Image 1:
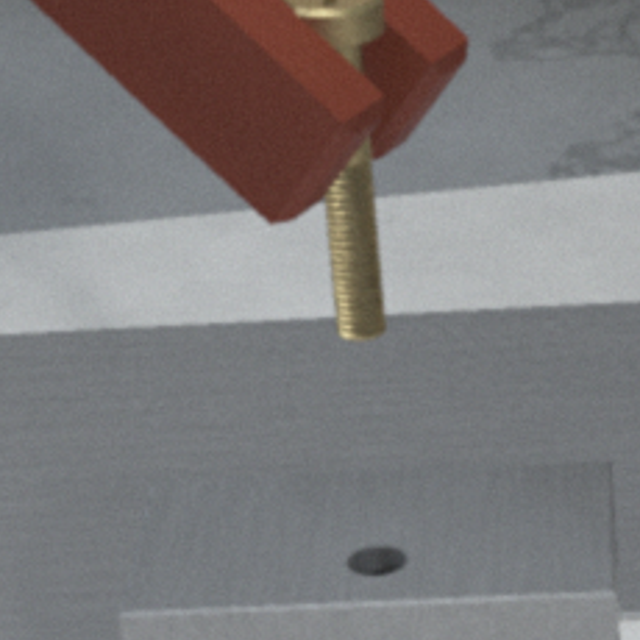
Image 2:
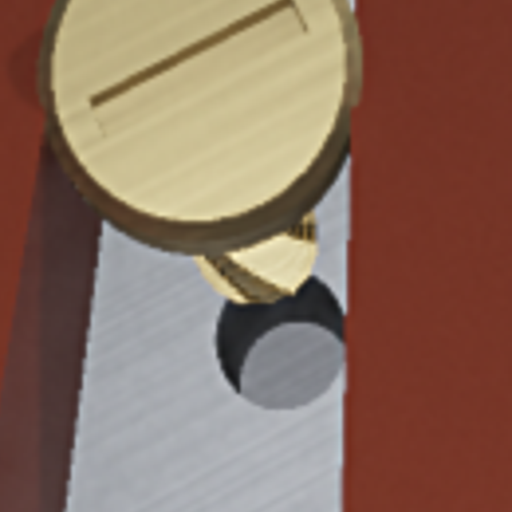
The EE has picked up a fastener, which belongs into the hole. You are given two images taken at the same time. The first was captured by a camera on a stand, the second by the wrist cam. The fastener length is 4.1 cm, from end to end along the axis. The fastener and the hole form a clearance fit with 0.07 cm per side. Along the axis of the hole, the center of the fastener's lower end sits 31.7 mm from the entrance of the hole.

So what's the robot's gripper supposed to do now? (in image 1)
Shift the fastener 0.7 mm left and 0.5 mm away from the camera. Then guide it straight in.
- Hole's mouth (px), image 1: [377, 561]
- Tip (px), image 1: [361, 331]
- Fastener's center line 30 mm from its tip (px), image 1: [339, 91]
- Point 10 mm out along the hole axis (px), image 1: [370, 490]
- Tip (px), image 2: [256, 238]
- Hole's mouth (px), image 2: [281, 337]
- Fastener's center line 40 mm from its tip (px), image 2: [201, 72]
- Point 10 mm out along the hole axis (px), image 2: [274, 315]
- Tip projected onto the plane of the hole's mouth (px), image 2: [283, 320]
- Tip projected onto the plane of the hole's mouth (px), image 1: [383, 562]
